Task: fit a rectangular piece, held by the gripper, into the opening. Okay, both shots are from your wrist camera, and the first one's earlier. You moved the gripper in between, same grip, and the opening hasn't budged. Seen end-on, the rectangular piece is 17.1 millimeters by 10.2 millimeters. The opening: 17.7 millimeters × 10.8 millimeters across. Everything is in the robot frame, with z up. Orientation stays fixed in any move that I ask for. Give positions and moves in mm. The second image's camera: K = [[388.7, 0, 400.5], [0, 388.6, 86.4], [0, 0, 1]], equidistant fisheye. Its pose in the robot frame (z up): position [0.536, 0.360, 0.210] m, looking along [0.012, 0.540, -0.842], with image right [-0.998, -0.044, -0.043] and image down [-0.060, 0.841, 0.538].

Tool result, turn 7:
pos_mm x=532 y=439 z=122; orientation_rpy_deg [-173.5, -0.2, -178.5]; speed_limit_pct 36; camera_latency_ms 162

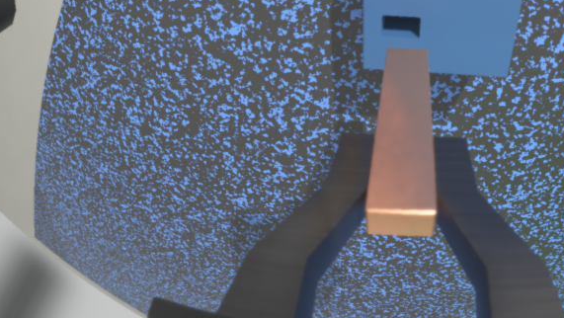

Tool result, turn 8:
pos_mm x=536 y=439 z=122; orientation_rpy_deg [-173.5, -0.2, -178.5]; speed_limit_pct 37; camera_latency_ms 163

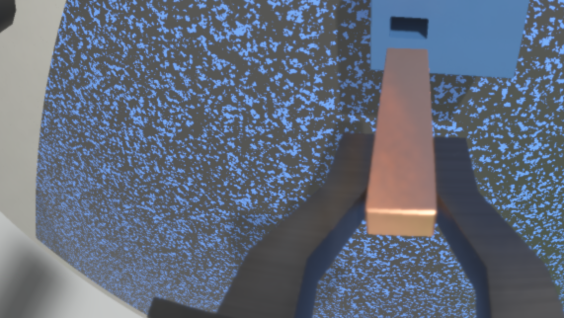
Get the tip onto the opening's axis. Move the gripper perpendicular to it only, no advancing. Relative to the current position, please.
x=0 y=-6 z=0
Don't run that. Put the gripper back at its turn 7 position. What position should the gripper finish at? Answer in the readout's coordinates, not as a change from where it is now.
x=532 y=439 z=122
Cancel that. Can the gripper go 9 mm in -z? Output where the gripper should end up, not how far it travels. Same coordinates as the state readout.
x=536 y=439 z=113
